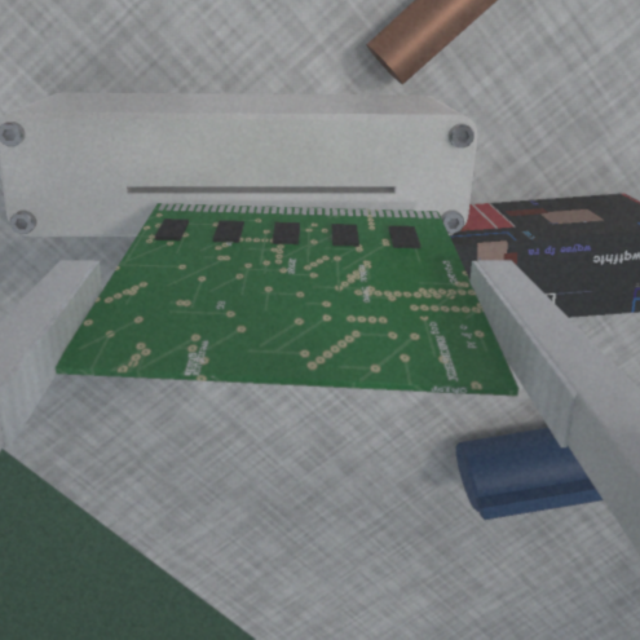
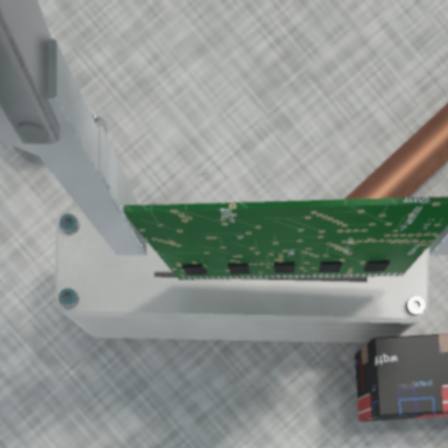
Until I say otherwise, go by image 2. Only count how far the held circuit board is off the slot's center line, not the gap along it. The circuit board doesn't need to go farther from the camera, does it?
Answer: Yes, it does.
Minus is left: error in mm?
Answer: 9.4 mm
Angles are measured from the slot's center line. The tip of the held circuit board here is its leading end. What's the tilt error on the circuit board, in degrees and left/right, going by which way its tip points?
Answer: 4.1° right
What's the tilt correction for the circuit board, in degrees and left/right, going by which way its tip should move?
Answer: 4.1° left
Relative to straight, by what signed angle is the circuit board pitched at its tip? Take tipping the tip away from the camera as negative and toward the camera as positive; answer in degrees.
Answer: -6.7°
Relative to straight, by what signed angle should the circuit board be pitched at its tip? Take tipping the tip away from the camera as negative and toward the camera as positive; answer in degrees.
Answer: +6.7°
